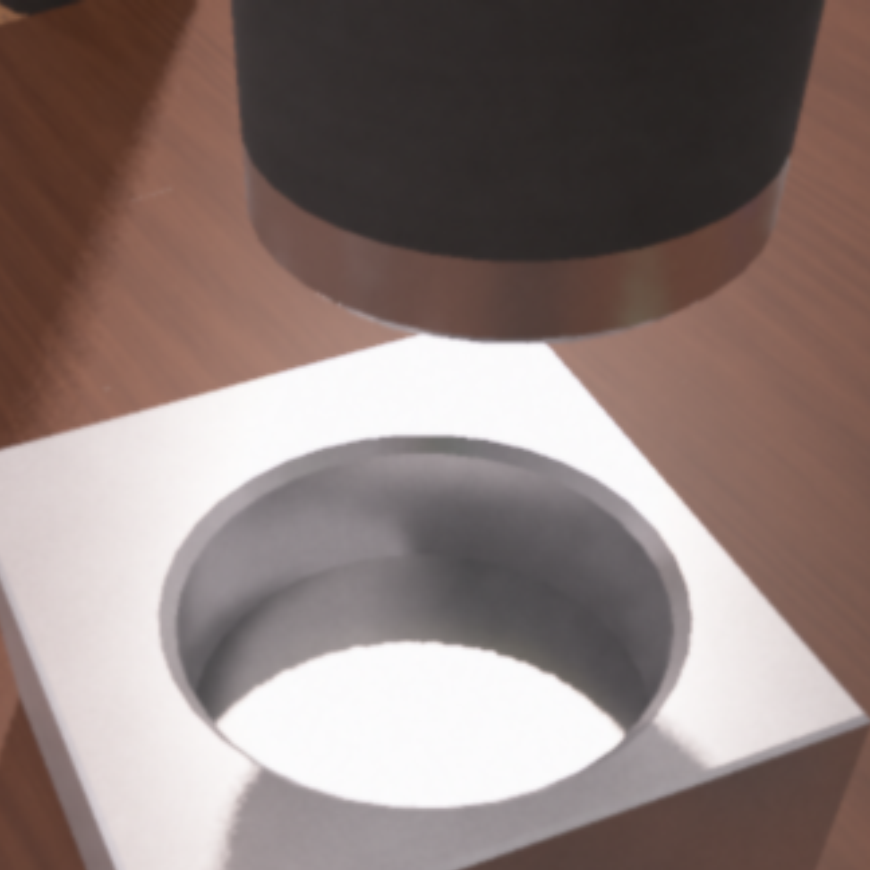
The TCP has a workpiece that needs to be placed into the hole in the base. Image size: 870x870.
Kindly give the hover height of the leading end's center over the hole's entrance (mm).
45 mm

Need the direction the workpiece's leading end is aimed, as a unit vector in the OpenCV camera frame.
[0.03, 0.62, 0.78]

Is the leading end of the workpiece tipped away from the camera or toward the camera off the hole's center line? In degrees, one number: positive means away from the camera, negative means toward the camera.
0

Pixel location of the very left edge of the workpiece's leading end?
(268, 198)

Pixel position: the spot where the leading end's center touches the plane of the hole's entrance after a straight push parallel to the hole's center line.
(485, 530)

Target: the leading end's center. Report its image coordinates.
(507, 202)

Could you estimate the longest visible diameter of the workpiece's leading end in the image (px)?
486 px

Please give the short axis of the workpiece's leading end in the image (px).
259 px

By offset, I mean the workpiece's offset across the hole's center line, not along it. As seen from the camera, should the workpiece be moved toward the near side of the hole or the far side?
near

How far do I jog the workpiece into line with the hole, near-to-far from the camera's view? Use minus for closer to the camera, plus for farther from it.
-13 mm

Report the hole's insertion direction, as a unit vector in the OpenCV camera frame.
[0.03, 0.62, 0.78]

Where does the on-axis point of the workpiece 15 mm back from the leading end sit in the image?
(517, 56)

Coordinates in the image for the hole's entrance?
(422, 599)
